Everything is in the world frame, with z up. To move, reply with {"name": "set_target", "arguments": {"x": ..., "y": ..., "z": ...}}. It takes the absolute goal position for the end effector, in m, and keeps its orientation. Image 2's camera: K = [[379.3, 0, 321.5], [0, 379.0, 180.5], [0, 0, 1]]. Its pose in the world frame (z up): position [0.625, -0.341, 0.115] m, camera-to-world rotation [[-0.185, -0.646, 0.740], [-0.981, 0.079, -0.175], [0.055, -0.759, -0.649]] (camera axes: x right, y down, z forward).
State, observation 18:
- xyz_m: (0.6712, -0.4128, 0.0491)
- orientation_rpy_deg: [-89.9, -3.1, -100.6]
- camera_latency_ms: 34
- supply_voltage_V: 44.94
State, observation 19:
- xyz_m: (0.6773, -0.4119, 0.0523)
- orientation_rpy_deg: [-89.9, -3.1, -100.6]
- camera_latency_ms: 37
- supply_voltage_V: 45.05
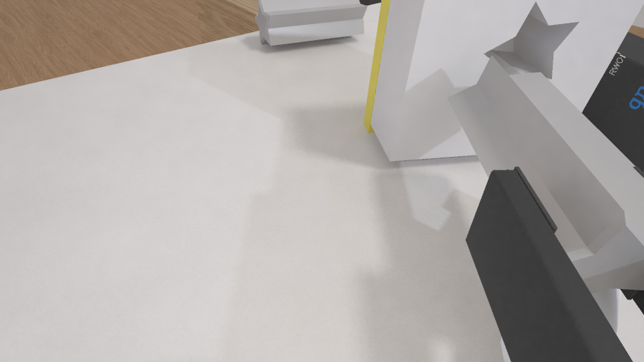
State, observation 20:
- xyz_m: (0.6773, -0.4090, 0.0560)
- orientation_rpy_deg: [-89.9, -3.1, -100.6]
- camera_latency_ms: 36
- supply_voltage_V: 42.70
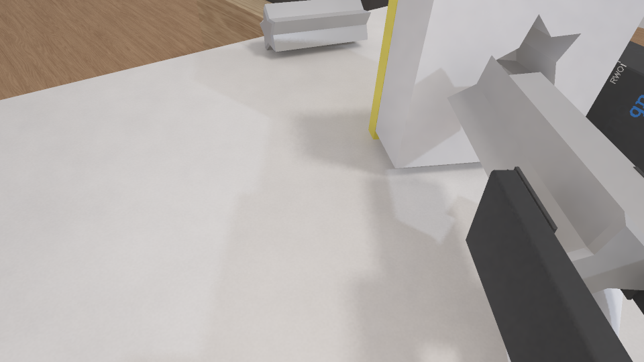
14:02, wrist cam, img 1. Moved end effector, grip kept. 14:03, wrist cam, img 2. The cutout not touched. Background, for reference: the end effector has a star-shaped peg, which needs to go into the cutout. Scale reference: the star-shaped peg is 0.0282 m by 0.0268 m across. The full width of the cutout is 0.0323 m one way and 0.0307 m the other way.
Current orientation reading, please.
[-89.9, -3.1, -100.6]

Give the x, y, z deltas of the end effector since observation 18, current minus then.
(0.0061, 0.0038, 0.0069)

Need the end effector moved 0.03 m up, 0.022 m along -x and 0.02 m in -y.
{"name": "set_target", "arguments": {"x": 0.6553, "y": -0.4290, "z": 0.0860}}
